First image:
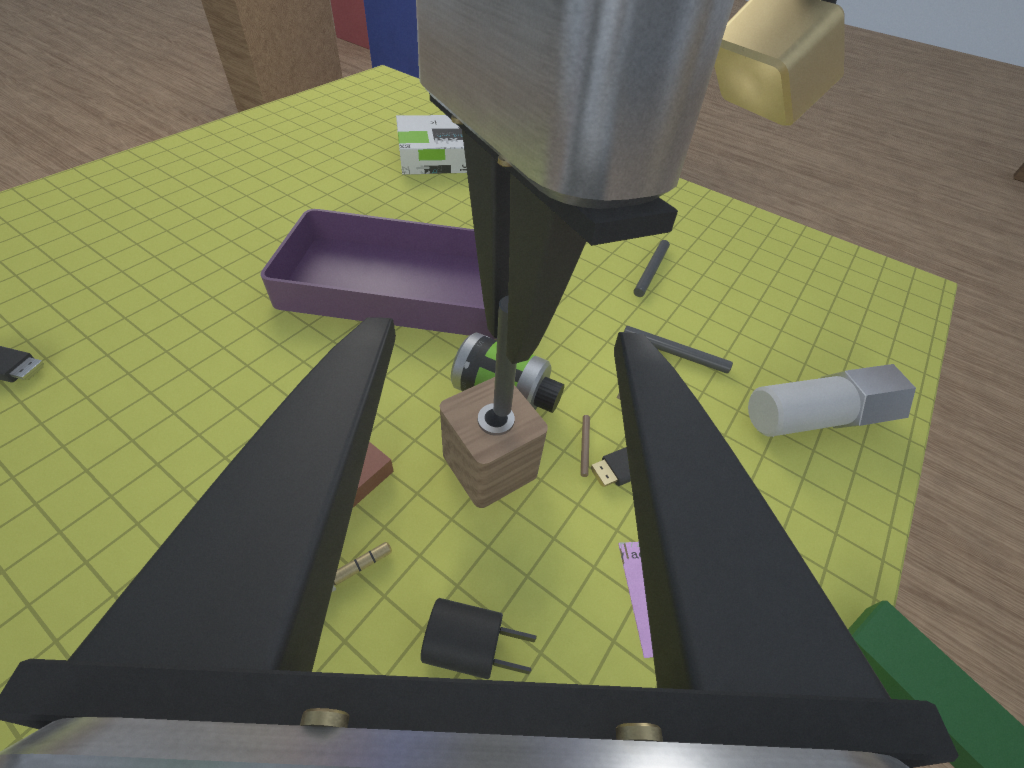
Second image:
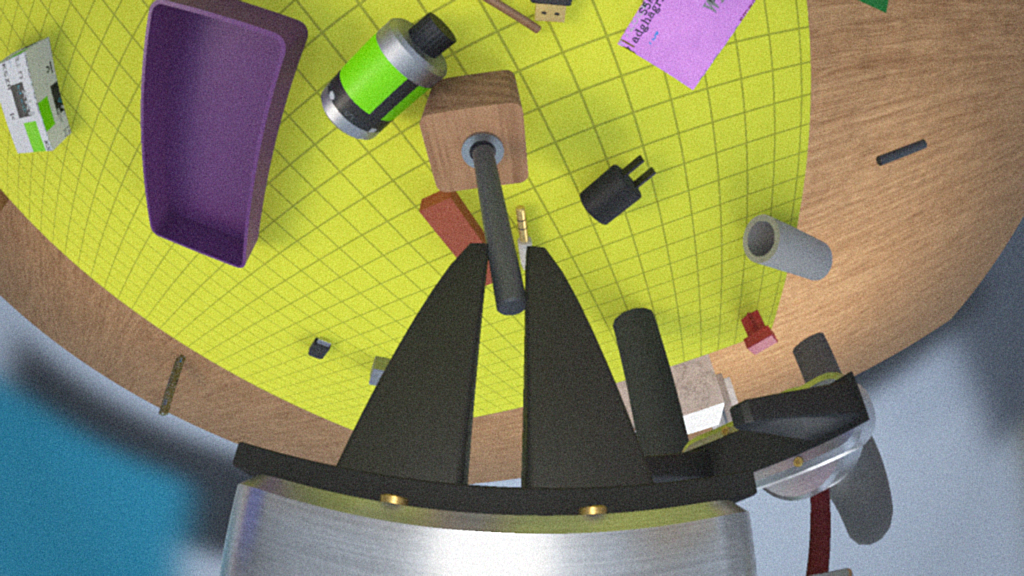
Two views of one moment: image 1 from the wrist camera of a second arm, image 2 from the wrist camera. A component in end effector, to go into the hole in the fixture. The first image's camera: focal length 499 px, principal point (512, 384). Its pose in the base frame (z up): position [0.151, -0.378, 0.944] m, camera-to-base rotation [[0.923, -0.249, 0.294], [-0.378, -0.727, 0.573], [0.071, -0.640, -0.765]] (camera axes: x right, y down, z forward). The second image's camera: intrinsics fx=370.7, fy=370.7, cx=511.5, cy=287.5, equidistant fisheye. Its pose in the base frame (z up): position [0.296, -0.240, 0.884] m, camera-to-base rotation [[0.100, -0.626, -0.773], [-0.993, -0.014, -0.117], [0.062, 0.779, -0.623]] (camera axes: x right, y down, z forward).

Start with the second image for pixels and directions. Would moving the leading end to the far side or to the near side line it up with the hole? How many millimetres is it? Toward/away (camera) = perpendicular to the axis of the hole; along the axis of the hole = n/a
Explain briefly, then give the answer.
The second image: leading end at (483, 152), hole at (482, 152)
The first image: leading end at (502, 409), hole at (496, 417)
Let g be the gap along the axis, d the offset away from the second image's camera, and s the offset to the right in the second image
s ≈ 0.1 mm
In the second image it looks 0.3 mm out along the axis: 0.5 g + 0.86 d = 0.3
In the first image it looks 4.3 mm out along the axis: 0.59 g - 0.38 d - 0.71 s = 4.3
Solving: g = 5.6 mm, d = -2.9 mm
So: 2.9 mm to the far side
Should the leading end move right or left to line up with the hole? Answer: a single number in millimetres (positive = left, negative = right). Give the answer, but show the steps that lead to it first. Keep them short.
Leading end at (483, 152), hole at (482, 152)
Gap along the axis ≈ 5.7 mm
Pushed straight in, it lands at (482, 146)
Its miss has a component of 0.3 px right
Scale that way ≈ 2.32 px/mm
Offset = 0.3 / 2.32 = 0.1 mm
So: 0.1
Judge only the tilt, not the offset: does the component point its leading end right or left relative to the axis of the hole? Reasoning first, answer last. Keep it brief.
Leading end at (483, 152)
50 mm back along its center line: (499, 238)
If it were straight, that would be at (483, 233)
The difference has a component of 15.8 px right
At about 3.13 px/mm, that's 15.8 / 3.13 = 5.0 mm
Its back end leans asin(5.0 / 50) = 6° that way, so its leading end points left
So: Left
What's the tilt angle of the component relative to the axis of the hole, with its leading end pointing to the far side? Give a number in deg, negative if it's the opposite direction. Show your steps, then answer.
If it were straight, the component would be seen about 30° from end-on
It's seen about 34° from end-on
Its back end leans 34 - 30 = 4° to the far side, so its leading end points to the near side
So: -4
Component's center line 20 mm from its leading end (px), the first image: (504, 387)
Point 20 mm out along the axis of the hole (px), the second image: (482, 177)
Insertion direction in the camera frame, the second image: [-0.06, -0.78, 0.62]
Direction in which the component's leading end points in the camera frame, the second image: [-0.16, -0.81, 0.57]
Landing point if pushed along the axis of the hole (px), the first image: (501, 416)
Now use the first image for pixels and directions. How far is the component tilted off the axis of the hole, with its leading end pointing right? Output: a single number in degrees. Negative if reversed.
0
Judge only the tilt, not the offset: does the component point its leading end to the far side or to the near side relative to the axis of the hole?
Far side
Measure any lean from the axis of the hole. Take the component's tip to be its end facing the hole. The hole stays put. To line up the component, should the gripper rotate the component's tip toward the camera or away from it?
Rotate the tip 7° toward the camera.
